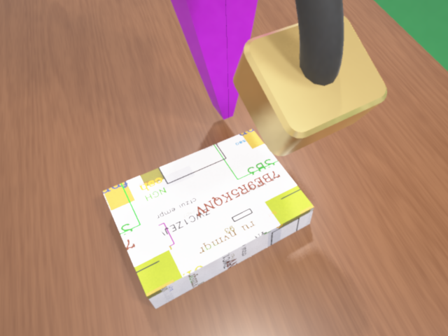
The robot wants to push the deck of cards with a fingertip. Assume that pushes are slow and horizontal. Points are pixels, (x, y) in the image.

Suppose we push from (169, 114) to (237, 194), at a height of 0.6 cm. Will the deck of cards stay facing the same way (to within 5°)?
No
